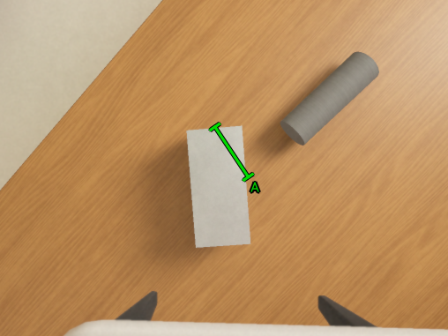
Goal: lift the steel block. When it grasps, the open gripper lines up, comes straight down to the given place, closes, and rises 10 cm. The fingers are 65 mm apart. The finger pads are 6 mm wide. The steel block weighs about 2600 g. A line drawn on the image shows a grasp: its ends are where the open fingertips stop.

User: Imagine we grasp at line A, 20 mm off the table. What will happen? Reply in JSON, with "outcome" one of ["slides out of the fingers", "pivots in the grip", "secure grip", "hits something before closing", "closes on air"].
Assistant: {"outcome": "slides out of the fingers"}
